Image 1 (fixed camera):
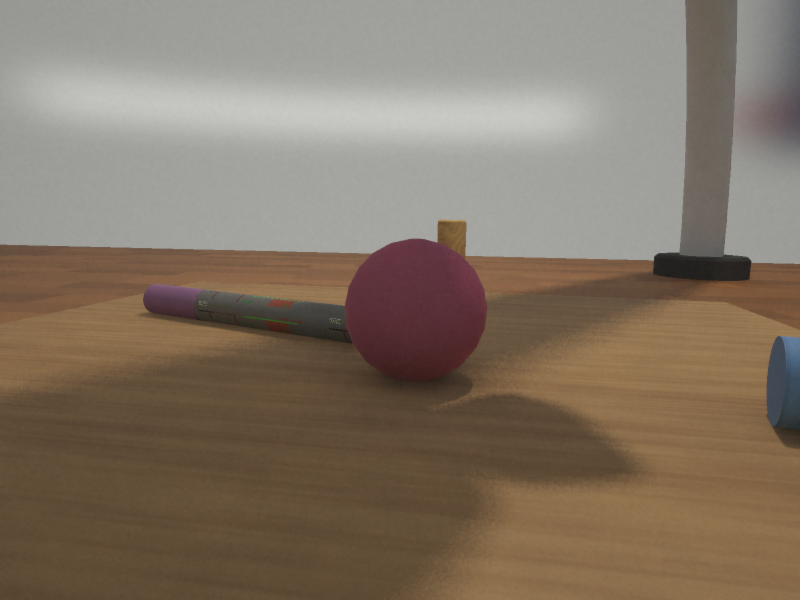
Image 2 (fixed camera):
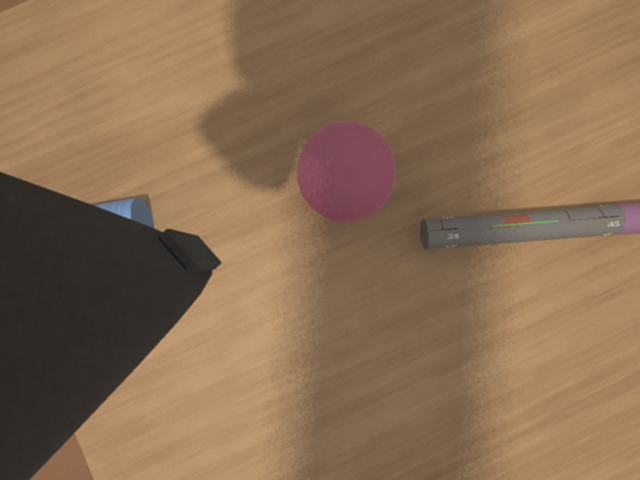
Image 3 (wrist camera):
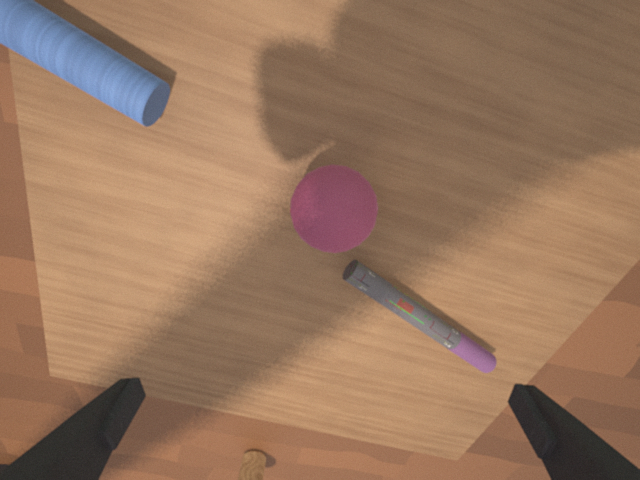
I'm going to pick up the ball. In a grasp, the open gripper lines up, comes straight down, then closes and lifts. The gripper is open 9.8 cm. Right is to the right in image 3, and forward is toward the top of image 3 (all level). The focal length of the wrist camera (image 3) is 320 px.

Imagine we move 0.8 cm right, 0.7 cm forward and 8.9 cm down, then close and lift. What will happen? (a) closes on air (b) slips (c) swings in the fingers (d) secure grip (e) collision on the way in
b
